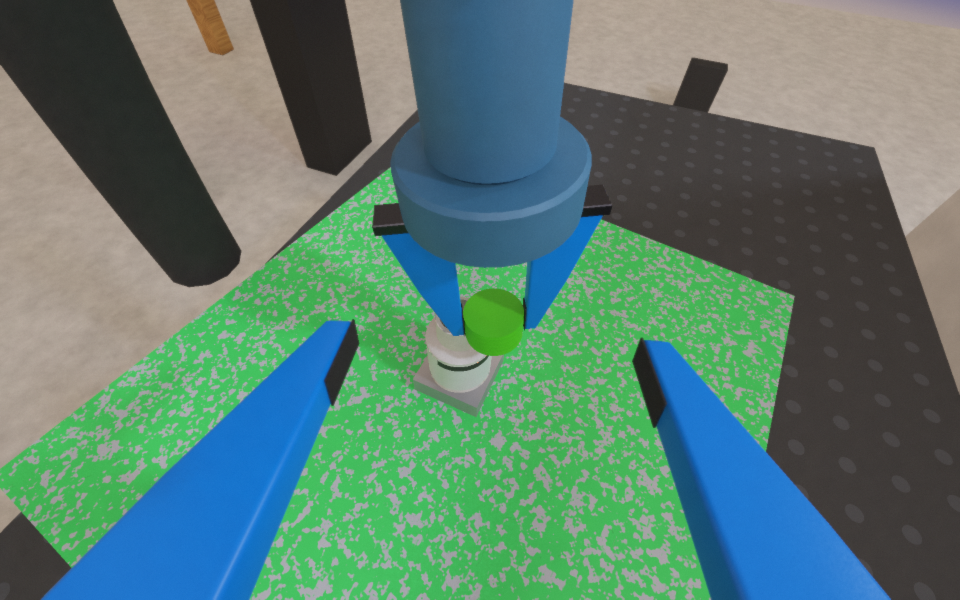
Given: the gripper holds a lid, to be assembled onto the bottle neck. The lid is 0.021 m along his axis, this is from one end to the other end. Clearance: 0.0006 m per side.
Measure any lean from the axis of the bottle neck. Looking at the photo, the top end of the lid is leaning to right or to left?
left
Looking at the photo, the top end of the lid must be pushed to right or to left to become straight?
right
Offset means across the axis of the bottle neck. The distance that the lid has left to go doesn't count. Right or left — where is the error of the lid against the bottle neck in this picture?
Right
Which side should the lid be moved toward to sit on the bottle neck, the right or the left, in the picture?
left
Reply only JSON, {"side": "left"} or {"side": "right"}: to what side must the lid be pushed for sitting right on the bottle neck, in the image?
{"side": "left"}
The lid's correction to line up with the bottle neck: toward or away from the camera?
Away
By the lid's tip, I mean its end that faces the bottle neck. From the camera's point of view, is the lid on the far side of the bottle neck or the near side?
The near side
